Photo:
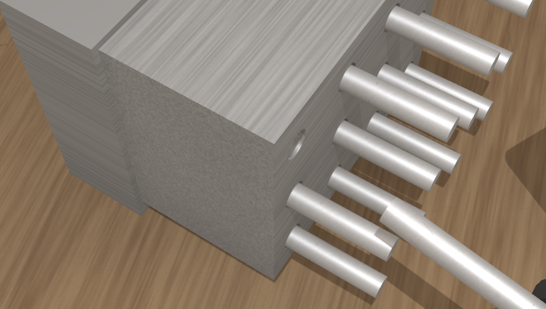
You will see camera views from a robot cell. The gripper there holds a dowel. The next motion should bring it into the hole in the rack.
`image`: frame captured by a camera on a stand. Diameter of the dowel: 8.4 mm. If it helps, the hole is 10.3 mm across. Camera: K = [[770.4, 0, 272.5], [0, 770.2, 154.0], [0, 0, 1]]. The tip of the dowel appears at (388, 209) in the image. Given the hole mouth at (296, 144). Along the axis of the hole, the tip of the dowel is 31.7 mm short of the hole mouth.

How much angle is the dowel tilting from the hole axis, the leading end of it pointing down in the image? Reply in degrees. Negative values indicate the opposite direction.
-8
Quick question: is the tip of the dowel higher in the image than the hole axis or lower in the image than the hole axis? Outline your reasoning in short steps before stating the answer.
Leading end at (388, 209), hole at (296, 144)
Gap along the axis ≈ 31.7 mm
Pushed straight in, it lands at (291, 157)
Its miss has a component of 13.5 px down in the image
Scale that way ≈ 3.47 px/mm
Offset = 13.5 / 3.47 = 3.9 mm
Final answer: Lower
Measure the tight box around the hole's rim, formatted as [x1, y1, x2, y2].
[287, 128, 305, 160]
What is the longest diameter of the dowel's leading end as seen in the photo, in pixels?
30 px
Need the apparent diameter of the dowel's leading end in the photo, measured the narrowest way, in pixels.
4 px
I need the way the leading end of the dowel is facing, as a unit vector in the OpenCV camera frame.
[-0.77, -0.57, 0.29]
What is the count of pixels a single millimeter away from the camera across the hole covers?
0.9
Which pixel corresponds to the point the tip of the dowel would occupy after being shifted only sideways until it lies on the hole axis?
(394, 196)
